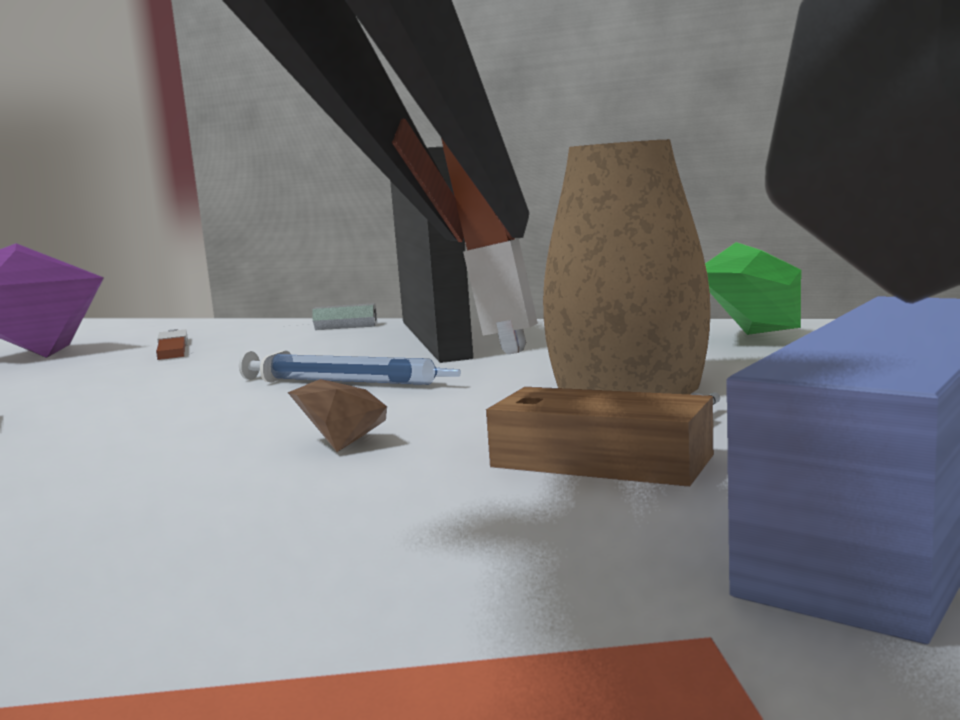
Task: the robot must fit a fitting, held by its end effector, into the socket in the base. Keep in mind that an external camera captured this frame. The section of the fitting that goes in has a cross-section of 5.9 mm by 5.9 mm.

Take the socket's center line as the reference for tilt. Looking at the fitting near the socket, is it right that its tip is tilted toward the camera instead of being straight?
Yes
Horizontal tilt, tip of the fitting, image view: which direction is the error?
Right
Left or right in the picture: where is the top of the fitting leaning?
Left
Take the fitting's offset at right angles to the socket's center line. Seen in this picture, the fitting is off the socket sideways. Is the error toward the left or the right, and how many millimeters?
Toward the left, 3.2 mm
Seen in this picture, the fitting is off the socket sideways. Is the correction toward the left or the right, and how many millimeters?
Toward the right, 3.2 mm
